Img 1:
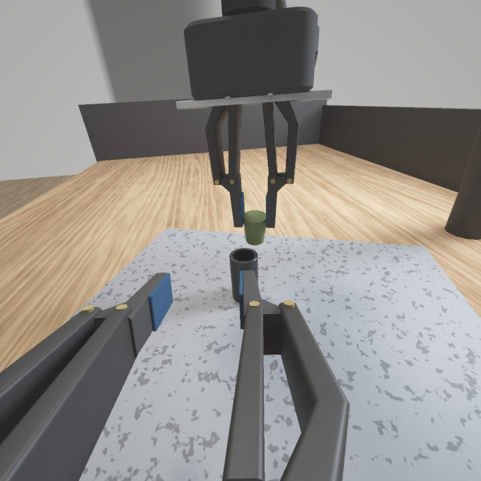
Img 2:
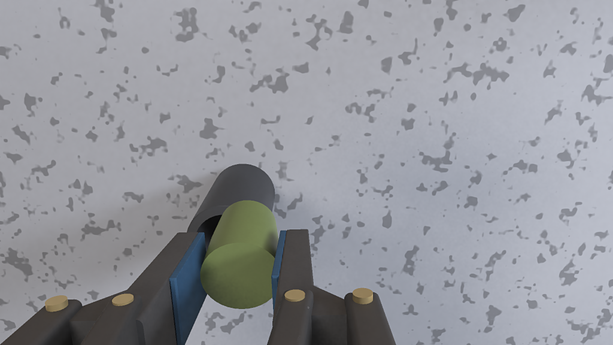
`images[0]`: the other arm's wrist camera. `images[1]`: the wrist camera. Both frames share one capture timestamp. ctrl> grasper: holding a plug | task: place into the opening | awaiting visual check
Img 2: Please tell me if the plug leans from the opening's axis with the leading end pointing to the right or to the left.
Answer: Left

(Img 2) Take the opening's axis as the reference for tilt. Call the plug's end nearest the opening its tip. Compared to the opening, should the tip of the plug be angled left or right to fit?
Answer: Right.
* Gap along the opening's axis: 12.7 mm
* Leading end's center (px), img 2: x=248, y=224

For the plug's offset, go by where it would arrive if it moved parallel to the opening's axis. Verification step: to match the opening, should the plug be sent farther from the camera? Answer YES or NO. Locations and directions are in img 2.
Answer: YES

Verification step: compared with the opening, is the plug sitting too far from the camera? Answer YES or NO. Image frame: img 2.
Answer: NO
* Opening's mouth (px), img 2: x=225, y=242

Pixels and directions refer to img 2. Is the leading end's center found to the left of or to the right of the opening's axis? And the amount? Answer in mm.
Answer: 6.0 mm right

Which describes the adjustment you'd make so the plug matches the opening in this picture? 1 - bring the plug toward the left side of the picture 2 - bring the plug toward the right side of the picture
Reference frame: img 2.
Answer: 1
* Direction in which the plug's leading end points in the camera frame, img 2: [-0.05, -0.41, 0.91]
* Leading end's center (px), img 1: x=254, y=239
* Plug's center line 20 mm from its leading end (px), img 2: x=244, y=255
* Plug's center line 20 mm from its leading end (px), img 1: x=254, y=225
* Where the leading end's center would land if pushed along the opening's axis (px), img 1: x=255, y=249
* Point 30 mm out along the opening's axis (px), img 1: x=242, y=231
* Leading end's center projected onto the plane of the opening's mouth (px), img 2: x=252, y=211

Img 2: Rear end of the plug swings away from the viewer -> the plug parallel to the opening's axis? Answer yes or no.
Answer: No

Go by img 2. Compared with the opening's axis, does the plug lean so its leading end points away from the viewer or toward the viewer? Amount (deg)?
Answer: 6° toward
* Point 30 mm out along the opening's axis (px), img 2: x=211, y=281
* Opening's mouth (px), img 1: x=243, y=255

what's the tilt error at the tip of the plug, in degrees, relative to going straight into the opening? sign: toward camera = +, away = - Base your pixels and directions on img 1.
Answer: -8°

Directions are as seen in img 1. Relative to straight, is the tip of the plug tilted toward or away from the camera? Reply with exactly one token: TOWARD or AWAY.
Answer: AWAY

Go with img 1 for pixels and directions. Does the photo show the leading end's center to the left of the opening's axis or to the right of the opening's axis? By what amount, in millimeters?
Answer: 13.4 mm right

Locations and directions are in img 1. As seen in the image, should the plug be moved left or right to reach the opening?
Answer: Left
